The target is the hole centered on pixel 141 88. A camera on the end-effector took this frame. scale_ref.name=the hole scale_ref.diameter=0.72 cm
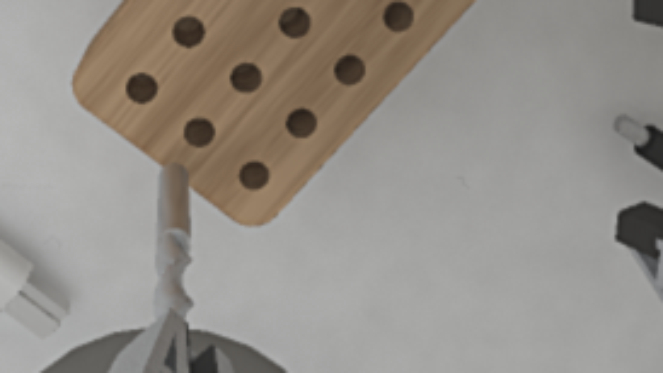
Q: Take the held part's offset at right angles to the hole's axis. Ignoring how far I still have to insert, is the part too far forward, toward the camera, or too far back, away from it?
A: It's too far back.
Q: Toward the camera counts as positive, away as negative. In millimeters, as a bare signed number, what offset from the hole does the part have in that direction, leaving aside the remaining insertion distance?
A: -19.7
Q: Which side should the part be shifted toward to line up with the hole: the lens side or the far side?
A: the lens side
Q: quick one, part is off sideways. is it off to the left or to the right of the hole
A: to the right
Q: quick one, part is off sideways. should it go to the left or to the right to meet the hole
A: to the left
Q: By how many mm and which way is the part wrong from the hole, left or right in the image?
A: 8.3 mm right
